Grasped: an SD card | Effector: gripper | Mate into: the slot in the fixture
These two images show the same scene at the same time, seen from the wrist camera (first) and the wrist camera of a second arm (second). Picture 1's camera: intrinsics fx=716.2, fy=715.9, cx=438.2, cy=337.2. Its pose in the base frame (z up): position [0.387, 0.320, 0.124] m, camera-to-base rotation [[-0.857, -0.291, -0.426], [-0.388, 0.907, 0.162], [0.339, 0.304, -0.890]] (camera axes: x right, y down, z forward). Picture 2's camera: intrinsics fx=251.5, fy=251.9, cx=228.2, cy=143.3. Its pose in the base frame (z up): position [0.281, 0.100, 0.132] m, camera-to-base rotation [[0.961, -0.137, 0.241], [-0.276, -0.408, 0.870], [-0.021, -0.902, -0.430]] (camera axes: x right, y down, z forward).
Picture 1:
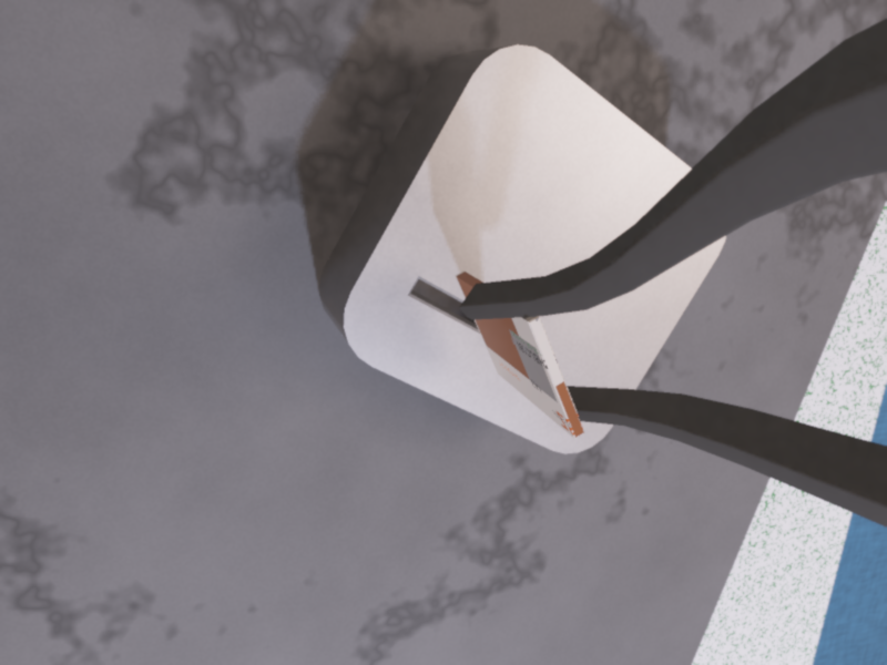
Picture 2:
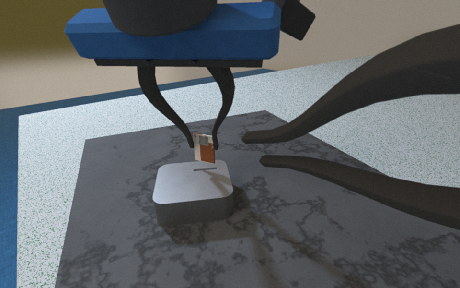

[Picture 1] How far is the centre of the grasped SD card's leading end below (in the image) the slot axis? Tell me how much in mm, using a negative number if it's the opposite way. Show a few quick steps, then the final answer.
Leading end at (481,323), slot at (463,312)
Gap along the axis ≈ 9.6 mm
Pushed straight in, it lands at (463,310)
Its miss has a component of 1.9 px toward the top of the picture
Scale that way ≈ 4.46 px/mm
Offset = 1.9 / 4.46 = 0.4 mm
=> -0.4
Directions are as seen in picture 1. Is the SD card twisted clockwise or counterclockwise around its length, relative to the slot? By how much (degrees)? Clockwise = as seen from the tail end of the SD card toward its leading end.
34° clockwise
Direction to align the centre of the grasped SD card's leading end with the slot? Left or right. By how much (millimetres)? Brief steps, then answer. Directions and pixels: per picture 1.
Leading end at (481,323), slot at (463,312)
Gap along the axis ≈ 9.6 mm
Pushed straight in, it lands at (463,310)
Its miss has a component of 0.3 px right
Scale that way ≈ 4.36 px/mm
Offset = 0.3 / 4.36 = 0.1 mm
=> 0.1 mm left
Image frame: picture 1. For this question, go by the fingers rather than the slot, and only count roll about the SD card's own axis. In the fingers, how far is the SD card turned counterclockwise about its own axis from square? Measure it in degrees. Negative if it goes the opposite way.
-14
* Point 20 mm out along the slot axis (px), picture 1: (502,341)
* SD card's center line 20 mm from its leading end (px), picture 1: (525,356)
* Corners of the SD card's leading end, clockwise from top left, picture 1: (454,275), (463,270), (505,368), (497,373)
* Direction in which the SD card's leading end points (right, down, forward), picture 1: [-0.34, -0.30, 0.89]
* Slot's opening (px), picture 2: (205,169)
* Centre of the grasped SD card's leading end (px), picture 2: (205,161)
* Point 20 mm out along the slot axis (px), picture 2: (204,152)
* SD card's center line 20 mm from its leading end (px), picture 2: (203,145)
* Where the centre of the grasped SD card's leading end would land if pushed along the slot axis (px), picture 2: (205,169)
